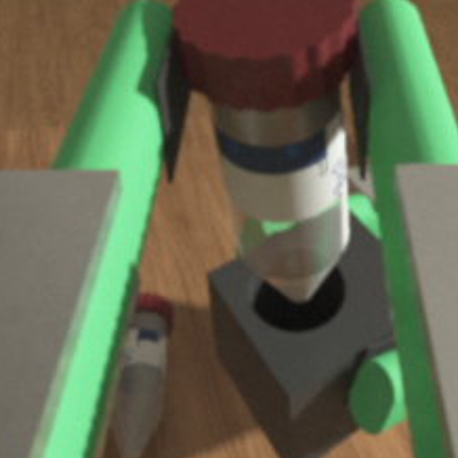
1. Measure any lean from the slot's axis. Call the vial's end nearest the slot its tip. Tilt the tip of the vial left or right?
Left
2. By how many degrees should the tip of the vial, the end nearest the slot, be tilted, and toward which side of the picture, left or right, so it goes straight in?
4° to the left
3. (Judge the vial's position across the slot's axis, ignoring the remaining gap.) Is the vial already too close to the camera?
Yes
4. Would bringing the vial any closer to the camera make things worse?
Yes
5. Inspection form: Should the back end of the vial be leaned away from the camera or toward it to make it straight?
The back end should be leaned 3° away from the camera.
